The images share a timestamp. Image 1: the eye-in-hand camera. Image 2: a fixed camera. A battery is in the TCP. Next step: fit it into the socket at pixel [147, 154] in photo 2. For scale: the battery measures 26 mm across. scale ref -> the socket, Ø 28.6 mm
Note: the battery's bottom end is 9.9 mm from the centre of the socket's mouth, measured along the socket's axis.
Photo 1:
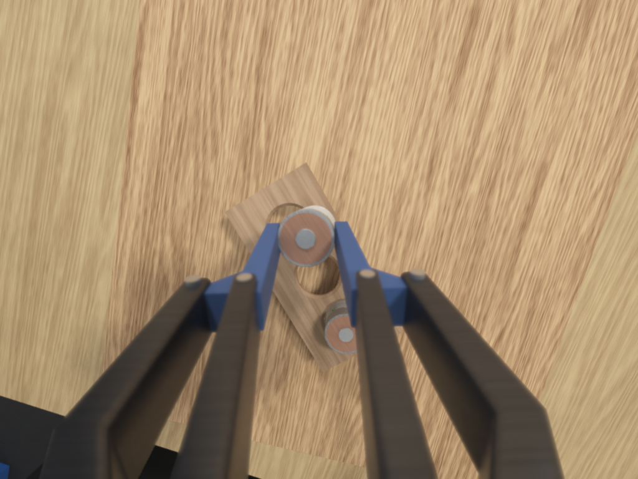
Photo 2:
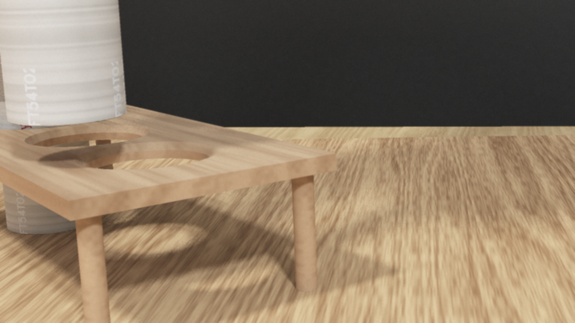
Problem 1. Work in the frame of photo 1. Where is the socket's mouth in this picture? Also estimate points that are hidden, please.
[289, 228]

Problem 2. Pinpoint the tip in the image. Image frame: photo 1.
[314, 227]

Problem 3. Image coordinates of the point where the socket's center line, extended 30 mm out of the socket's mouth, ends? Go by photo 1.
[281, 234]

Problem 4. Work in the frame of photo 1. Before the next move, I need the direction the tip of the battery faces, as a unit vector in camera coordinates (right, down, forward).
[0.07, -0.15, 0.99]

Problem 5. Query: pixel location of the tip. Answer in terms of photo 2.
[67, 117]

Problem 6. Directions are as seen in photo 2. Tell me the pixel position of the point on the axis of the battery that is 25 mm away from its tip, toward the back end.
[57, 3]

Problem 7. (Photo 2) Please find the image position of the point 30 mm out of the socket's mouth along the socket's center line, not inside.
[137, 22]

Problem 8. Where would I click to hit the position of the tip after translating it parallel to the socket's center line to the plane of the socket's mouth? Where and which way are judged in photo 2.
[71, 160]

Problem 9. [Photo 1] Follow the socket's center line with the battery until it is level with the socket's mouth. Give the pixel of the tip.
[315, 225]

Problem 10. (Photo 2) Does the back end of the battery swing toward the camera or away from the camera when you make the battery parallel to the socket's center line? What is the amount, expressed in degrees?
0°

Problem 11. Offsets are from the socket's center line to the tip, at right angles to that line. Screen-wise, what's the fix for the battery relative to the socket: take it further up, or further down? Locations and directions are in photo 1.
Take it further down on the screen.

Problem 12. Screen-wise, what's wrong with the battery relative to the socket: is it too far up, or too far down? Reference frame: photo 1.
It's too far up on the screen.
